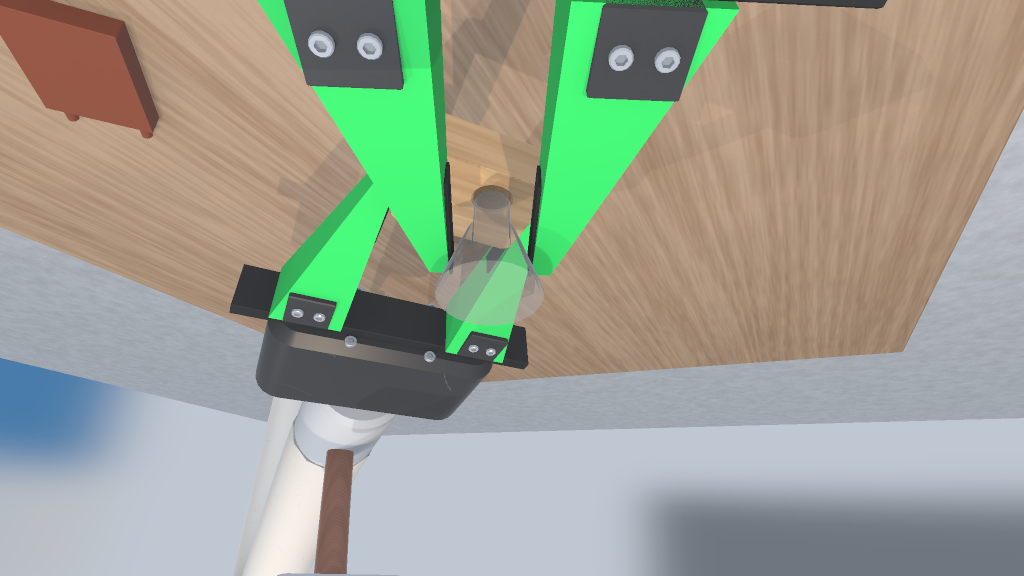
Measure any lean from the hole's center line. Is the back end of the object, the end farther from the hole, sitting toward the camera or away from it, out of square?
Toward the camera
